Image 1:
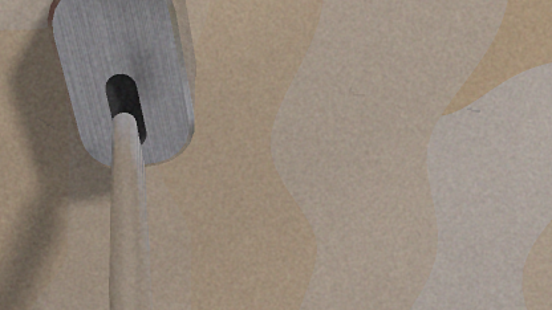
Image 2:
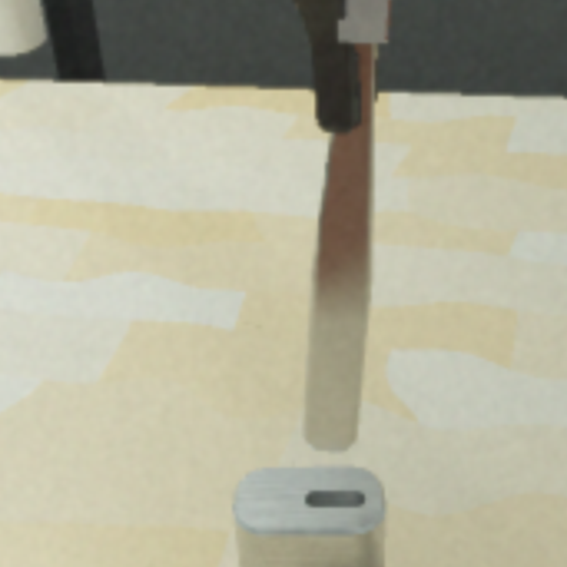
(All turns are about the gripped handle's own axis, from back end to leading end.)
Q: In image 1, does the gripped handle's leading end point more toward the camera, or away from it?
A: Away
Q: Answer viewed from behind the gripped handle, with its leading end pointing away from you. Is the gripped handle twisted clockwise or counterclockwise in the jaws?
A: Counterclockwise
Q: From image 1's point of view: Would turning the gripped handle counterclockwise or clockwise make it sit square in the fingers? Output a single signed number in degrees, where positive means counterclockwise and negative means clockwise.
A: -19.4
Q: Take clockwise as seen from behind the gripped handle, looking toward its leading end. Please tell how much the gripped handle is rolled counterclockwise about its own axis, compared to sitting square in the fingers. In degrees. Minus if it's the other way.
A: 19.4
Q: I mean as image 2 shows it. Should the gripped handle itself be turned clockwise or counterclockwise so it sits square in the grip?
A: Clockwise
